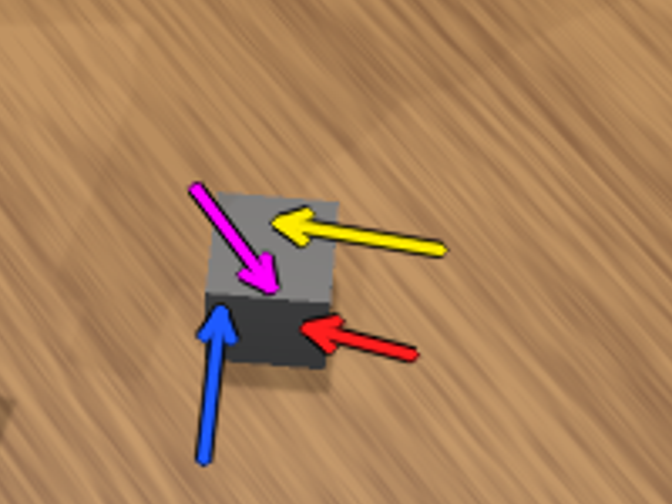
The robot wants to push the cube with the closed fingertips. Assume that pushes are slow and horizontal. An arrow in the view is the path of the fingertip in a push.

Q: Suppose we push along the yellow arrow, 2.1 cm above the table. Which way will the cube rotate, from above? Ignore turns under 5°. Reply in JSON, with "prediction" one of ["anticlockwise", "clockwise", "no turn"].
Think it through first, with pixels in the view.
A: The push goes from [440, 249] to [279, 222].
In the view, it goes mostly left.
The center of mass is at [271, 281]. Projected to the push's height, it's at [271, 273].
The push's line passes above the center of mass.
Pushing left, above the center of mass, turns it counterclockwise.
Answer: {"prediction": "anticlockwise"}
